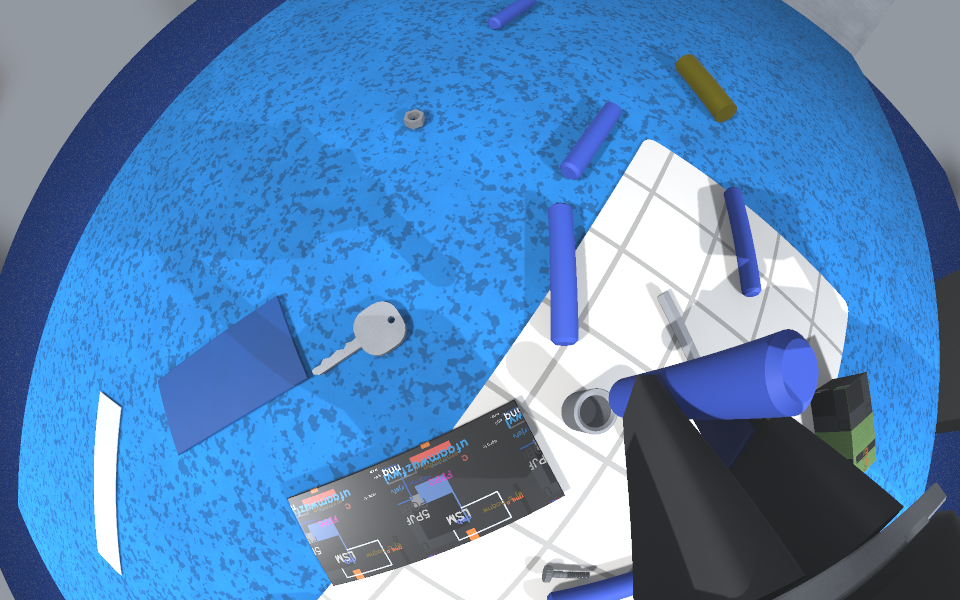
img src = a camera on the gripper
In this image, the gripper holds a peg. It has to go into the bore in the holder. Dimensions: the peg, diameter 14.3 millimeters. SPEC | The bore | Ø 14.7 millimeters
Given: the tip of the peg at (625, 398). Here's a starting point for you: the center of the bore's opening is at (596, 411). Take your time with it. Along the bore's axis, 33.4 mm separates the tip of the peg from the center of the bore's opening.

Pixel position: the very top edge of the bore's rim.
(596, 394)
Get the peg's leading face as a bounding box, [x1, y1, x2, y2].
[612, 383, 638, 412]
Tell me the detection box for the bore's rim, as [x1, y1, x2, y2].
[580, 394, 612, 427]
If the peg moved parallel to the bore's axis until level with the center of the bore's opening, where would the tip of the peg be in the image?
(596, 400)
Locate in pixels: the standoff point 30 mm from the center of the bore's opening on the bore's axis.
(621, 411)
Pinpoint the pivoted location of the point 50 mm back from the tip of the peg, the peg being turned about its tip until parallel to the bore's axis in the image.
(706, 387)
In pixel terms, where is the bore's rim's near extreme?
(580, 411)
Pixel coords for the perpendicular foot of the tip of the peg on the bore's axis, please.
(625, 411)
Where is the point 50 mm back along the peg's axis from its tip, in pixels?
(706, 387)
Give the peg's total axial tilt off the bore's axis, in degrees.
0°
